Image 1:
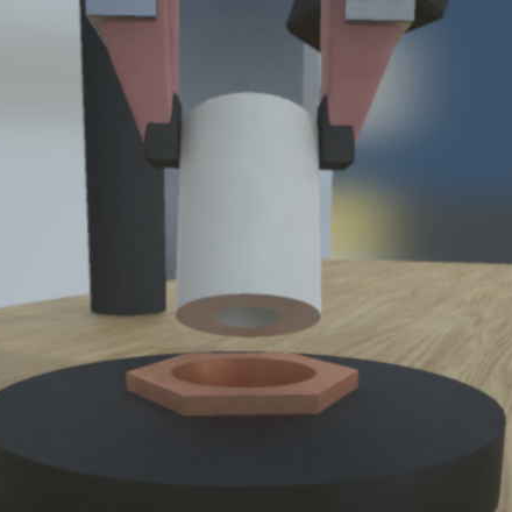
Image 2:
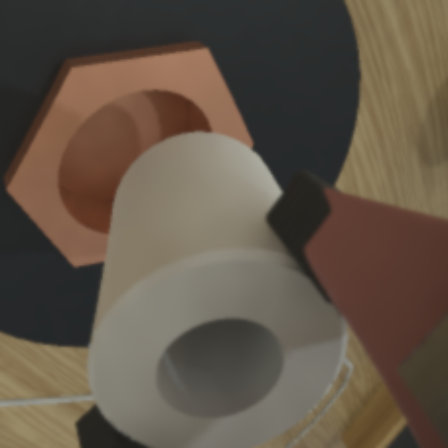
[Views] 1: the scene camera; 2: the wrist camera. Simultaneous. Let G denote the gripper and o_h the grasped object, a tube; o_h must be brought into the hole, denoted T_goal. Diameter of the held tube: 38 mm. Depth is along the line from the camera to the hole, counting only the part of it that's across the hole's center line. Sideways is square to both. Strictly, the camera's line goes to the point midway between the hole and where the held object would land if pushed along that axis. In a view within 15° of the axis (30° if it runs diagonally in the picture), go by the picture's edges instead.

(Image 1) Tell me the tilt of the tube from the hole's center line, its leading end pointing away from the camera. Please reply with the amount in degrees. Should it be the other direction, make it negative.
-25

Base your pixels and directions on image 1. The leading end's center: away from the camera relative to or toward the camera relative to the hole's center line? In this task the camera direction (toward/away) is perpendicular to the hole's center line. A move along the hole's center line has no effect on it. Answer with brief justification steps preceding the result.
Image 1: leading end at x=248, y=317, hole at x=243, y=371
Image 2: leading end at x=195, y=214, hole at x=139, y=167
Let g be the gap along the axis, d the offset away from image 1's camera, and s the offset to the right in image 1
s ≈ 1.1 mm
In image 1 it looks 14.0 mm out along the axis: 0.98 g + 0.21 d = 14.0
In image 2 it looks 16.1 mm out along the axis: 0.63 g - 0.7 d - 0.35 s = 16.1
Solving: g = 16.2 mm, d = -9.0 mm
=> Toward

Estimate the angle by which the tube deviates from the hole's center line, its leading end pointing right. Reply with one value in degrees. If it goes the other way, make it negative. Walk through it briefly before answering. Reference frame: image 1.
Leading end at x=248, y=317
50 mm back along its center line: x=249, y=144
If it were straight, that would be at x=249, y=116
The difference has a component of 0.8 px right
At about 3.82 px/mm, that's 0.8 / 3.82 = 0.2 mm
Its tail end leans asin(0.2 / 50) = 0° that way
=> 0

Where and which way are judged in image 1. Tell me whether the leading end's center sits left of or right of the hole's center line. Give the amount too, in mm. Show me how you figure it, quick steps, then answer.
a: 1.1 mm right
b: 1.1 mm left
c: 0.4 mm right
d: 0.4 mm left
Leading end at x=248, y=317, hole at x=243, y=371
Gap along the axis ≈ 16.2 mm
Pushed straight in, it lands at x=248, y=378
Its miss has a component of 4.2 px right
Scale that way ≈ 3.68 px/mm
Offset = 4.2 / 3.68 = 1.1 mm
=> a
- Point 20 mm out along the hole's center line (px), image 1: x=244, y=299
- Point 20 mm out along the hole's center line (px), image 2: x=170, y=217
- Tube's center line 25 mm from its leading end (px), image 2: x=205, y=269
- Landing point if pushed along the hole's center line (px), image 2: x=168, y=175
